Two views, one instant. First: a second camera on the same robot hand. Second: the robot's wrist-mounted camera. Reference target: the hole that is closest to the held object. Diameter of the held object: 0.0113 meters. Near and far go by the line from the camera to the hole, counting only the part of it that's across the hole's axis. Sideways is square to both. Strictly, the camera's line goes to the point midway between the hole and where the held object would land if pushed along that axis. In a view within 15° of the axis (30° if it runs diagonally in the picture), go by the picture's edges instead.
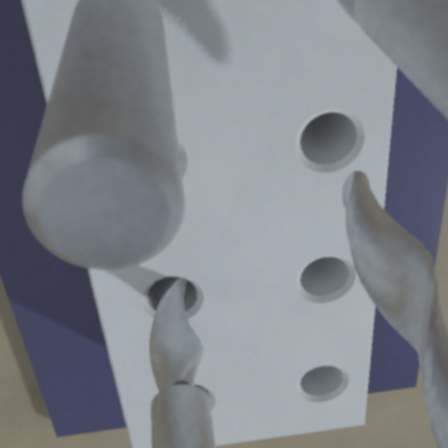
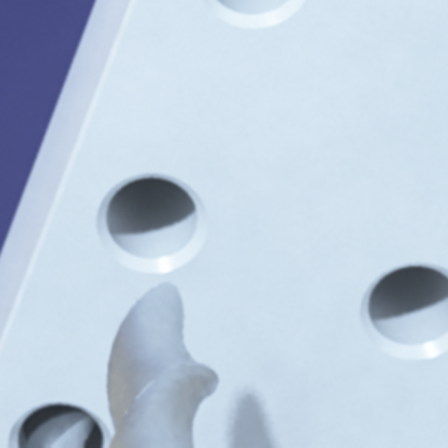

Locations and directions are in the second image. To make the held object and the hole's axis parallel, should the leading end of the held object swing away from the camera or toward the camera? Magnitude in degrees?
toward, 16°

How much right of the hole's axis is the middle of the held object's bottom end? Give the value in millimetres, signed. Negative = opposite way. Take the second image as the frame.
+0.5

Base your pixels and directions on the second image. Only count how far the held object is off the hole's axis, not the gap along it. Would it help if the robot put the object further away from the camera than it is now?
No

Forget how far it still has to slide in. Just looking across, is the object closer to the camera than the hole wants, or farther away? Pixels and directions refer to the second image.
farther away
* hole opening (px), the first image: x=330, y=141
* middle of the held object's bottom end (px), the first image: x=356, y=192
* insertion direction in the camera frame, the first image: [-0.12, -0.56, 0.82]
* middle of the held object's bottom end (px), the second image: x=160, y=331
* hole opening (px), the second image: x=152, y=223
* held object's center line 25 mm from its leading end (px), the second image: x=164, y=417
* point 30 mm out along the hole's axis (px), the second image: x=157, y=370
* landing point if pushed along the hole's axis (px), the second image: x=156, y=232
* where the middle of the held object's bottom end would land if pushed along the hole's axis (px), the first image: x=325, y=137

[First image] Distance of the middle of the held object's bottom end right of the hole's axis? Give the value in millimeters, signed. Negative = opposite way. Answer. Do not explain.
-0.4
